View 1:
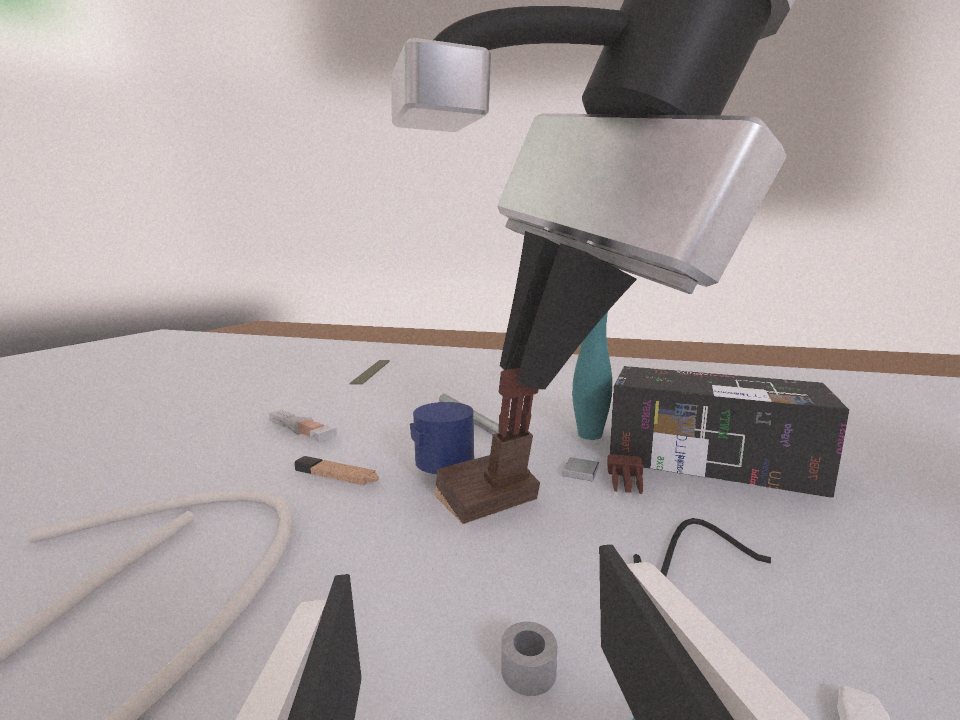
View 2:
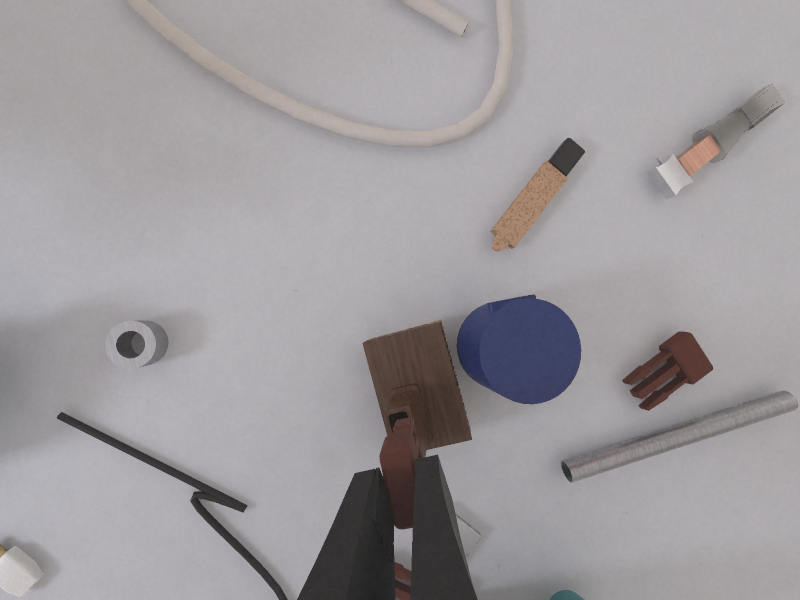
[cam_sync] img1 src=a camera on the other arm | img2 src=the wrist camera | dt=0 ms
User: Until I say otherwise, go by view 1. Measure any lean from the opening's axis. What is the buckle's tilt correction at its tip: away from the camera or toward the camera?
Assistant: The tip needs 2° away from the camera.

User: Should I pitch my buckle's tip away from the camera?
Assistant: Yes.

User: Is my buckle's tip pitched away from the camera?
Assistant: No.

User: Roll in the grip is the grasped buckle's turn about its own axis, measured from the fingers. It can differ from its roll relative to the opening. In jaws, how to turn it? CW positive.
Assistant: -3°

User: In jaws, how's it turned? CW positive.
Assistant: +3°

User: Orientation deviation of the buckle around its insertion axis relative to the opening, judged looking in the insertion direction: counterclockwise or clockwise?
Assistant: clockwise

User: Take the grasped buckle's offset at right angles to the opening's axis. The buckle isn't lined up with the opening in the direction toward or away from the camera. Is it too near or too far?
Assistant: Too far
